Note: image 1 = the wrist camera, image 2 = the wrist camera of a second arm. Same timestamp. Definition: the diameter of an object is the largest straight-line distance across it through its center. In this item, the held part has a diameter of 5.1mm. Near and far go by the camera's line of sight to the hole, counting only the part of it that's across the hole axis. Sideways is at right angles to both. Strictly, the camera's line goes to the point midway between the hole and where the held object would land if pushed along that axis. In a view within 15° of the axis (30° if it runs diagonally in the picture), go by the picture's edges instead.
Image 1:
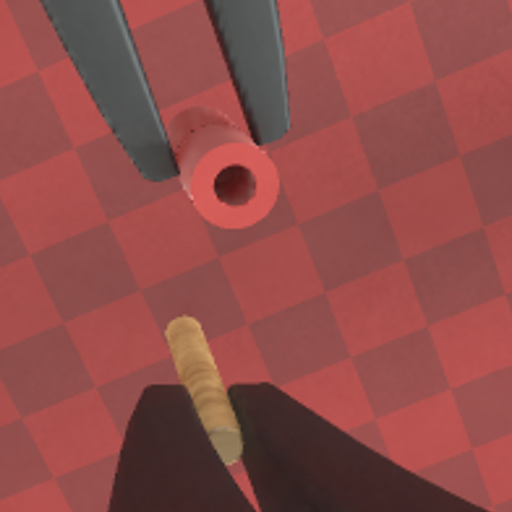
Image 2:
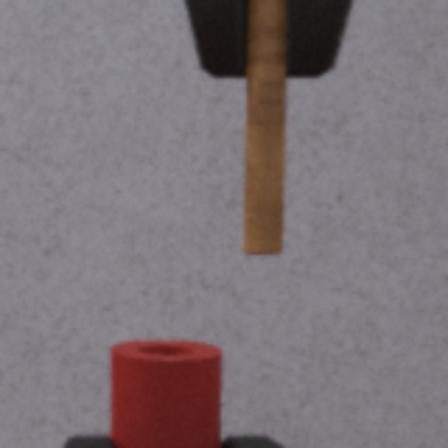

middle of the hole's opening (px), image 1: (234, 186)
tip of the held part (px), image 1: (183, 331)
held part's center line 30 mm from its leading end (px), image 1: (216, 425)
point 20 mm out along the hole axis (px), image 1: (260, 218)
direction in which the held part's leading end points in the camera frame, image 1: [-0.01, -0.27, 0.96]
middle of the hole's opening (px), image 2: (166, 349)
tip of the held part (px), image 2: (262, 254)
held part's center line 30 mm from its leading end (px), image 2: (268, 19)
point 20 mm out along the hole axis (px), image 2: (168, 180)
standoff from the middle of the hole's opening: 9.5 mm
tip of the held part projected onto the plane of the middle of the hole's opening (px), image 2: (261, 326)
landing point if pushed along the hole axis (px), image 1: (175, 310)
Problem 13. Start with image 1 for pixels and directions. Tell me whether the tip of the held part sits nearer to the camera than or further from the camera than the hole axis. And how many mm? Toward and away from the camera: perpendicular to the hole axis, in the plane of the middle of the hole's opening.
further, 12.9 mm
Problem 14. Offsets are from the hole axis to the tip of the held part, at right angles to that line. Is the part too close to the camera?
No.
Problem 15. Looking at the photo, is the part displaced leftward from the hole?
Yes
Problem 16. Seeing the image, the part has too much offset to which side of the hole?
The left
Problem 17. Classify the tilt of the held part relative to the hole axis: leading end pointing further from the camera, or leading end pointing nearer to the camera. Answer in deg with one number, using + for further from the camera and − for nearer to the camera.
-2
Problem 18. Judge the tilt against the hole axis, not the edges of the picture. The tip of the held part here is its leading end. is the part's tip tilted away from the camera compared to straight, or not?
no
